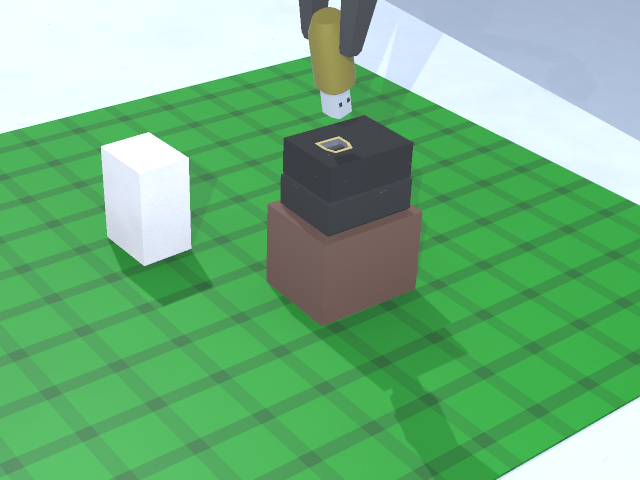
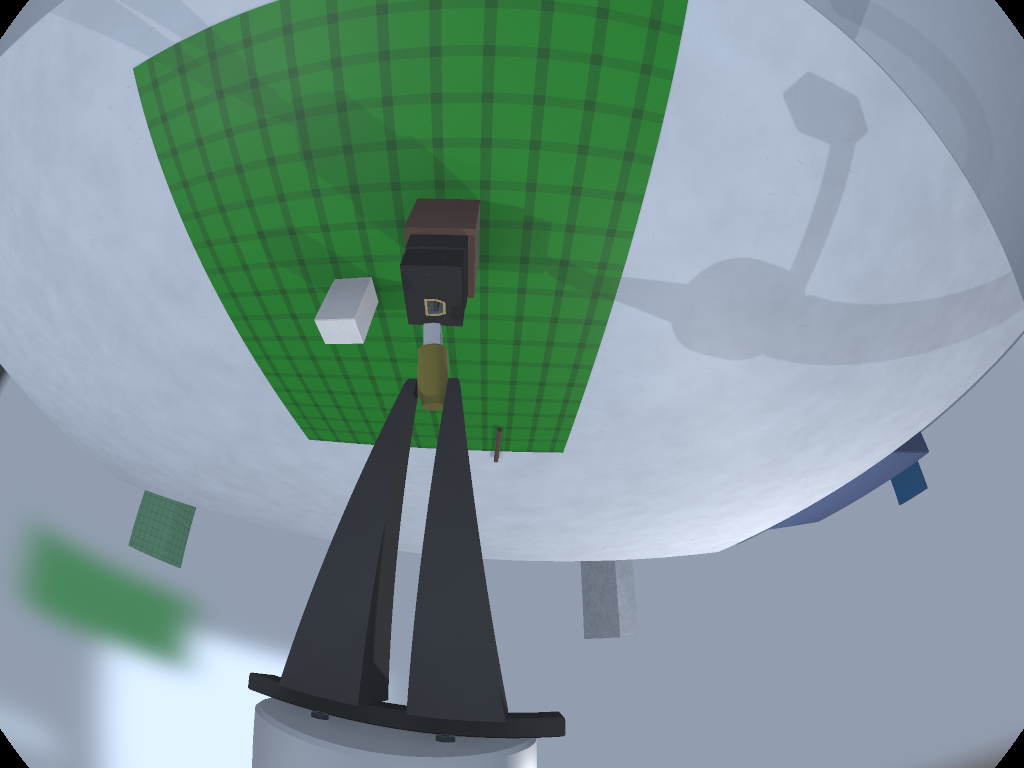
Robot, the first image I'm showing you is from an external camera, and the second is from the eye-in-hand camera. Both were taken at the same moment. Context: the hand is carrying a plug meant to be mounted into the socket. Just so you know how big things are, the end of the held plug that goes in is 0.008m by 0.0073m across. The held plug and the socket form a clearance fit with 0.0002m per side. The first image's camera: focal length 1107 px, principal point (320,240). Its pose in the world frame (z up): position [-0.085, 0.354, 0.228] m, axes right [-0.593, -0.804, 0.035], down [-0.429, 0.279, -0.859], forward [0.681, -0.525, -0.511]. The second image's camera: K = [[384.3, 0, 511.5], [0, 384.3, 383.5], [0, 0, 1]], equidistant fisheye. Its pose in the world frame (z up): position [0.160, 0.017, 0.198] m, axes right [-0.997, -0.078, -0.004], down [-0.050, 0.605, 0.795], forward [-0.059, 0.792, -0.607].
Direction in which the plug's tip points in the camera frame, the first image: [0.10, 0.71, 0.70]
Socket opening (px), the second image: (435,307)
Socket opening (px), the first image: (335,145)
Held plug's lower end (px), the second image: (433,327)
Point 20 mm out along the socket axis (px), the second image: (428,337)
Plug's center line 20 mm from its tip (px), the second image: (433,366)
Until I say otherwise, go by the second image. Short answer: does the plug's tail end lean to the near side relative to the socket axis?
No
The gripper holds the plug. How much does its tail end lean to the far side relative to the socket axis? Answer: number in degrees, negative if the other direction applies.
13
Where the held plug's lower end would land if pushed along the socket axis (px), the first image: (336,146)
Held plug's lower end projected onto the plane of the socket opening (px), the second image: (437,307)
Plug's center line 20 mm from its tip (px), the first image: (333,63)
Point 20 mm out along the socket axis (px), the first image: (338,91)
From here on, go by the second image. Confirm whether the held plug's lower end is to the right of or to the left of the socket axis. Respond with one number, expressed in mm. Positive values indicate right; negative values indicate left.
1.0
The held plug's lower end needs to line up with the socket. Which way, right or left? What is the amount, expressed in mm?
1.0 mm left
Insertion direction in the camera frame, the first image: [-0.04, 0.86, 0.51]
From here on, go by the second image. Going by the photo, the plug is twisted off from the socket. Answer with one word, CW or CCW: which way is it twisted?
CCW
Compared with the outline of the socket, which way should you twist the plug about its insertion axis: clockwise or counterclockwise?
Twist it clockwise.
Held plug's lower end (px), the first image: (338,111)
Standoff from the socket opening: 13.2 mm
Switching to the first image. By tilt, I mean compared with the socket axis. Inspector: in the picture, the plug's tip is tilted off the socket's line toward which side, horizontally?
Right
